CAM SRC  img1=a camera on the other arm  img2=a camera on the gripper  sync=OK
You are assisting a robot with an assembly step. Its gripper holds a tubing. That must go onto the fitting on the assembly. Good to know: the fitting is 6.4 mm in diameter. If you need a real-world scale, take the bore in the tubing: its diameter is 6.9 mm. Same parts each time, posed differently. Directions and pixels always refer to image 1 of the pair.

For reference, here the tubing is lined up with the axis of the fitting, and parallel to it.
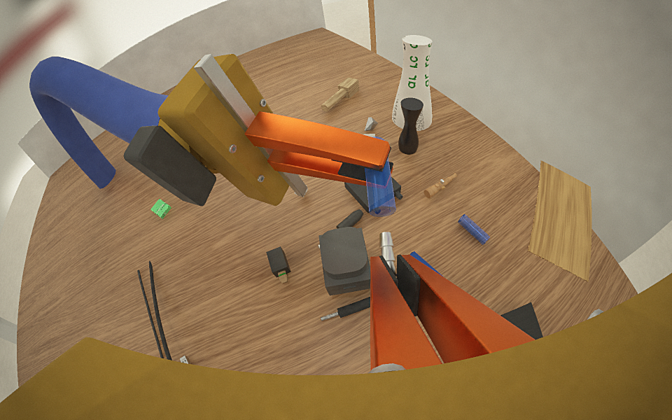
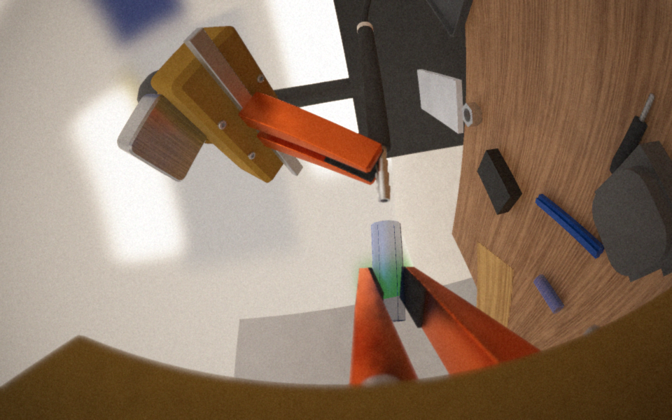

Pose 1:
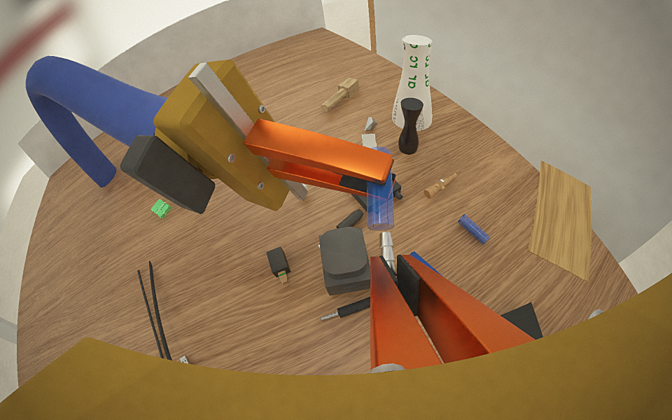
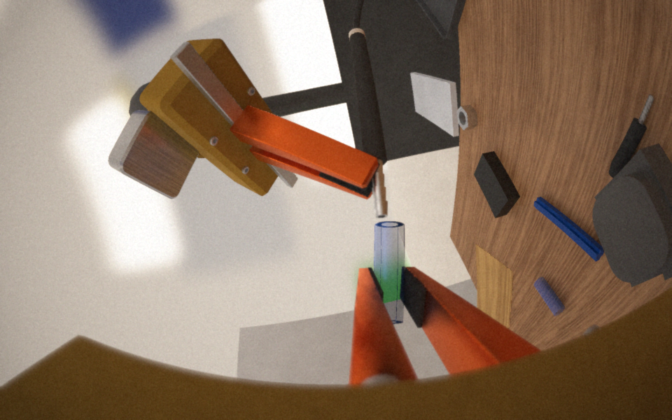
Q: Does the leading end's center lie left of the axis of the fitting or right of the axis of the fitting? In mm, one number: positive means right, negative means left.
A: -1.7
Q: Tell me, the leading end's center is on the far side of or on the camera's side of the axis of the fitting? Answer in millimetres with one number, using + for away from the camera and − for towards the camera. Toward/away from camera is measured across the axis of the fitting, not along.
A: 2.7
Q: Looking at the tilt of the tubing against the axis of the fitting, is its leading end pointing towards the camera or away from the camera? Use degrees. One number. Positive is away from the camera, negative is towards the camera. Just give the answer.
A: 5

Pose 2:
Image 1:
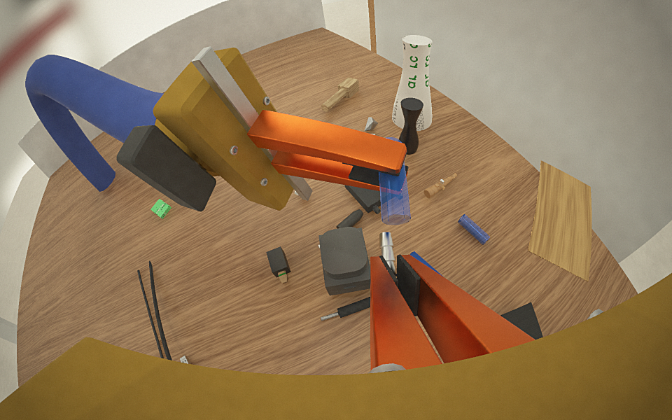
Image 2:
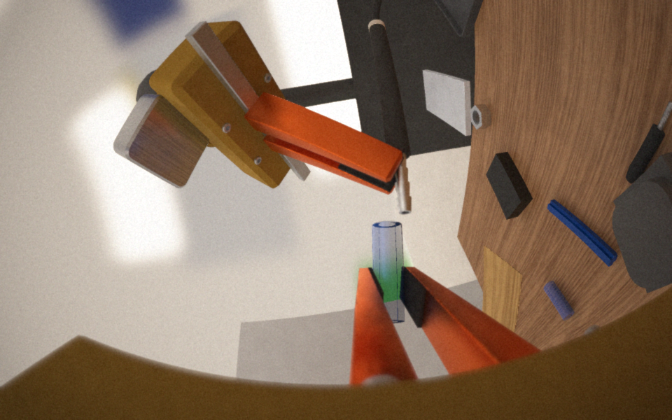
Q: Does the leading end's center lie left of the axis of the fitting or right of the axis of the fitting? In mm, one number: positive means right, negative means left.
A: 5.5
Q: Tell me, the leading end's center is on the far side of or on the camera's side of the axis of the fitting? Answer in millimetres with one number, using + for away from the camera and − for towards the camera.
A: -6.7
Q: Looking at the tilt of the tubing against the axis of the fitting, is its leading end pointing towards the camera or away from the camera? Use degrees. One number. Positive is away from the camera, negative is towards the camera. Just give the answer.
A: 1

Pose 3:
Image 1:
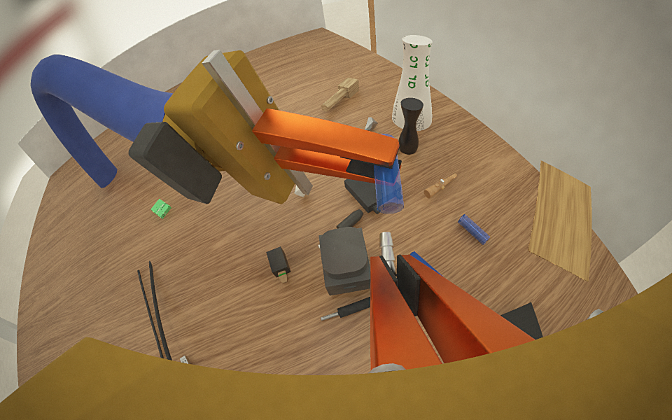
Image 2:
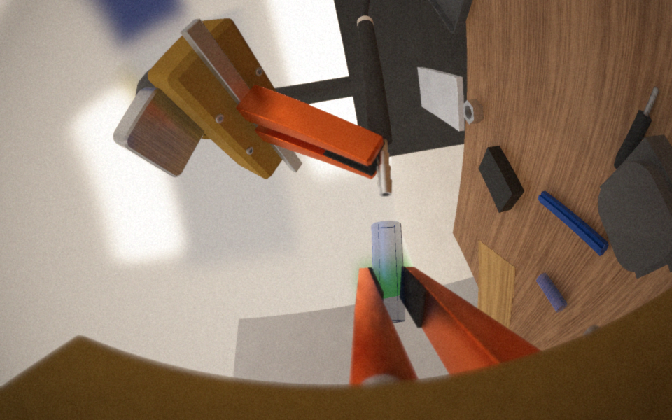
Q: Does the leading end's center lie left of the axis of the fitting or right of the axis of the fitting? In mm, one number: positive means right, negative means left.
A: 3.8
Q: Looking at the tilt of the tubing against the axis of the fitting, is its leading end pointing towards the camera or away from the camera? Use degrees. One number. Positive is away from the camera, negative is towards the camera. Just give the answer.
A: 0
